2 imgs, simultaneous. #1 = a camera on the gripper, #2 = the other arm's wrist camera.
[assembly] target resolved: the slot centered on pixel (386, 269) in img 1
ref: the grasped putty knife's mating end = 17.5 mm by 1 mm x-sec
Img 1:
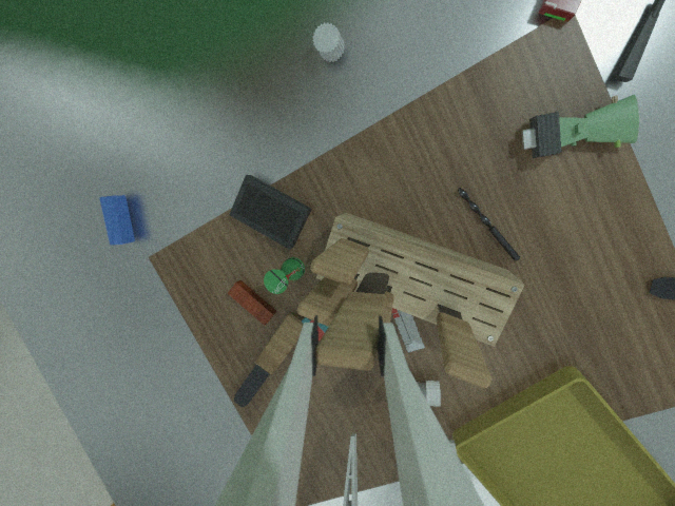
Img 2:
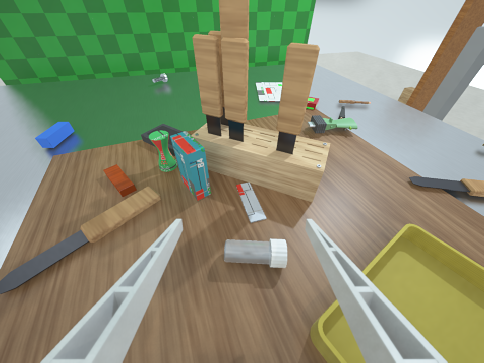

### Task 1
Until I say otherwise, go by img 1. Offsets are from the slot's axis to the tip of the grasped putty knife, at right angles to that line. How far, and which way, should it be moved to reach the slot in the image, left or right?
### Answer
5 mm right
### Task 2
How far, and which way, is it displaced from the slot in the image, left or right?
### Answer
5 mm left
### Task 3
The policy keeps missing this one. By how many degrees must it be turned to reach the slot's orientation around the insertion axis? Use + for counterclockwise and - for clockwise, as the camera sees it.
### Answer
-18°
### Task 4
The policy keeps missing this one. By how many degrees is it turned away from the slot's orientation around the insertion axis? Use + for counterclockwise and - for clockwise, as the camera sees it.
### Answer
18°
